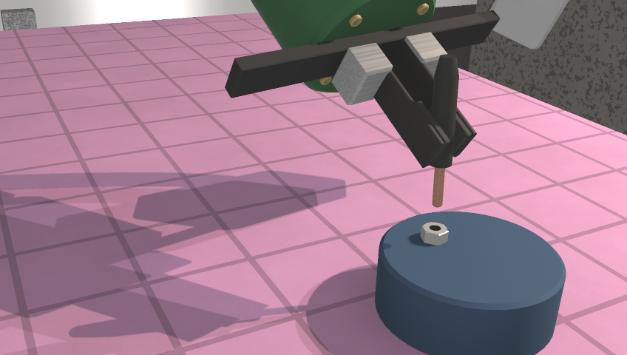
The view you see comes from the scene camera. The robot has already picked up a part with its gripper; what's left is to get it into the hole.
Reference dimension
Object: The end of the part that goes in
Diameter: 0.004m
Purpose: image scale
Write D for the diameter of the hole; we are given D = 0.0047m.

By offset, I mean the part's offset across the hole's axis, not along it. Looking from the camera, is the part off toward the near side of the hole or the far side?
Near side
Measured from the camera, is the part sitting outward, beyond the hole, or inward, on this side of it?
Inward
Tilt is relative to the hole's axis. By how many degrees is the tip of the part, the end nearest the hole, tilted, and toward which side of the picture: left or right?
2.2° to the right
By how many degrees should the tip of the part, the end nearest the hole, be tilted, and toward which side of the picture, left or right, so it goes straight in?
2.2° to the left
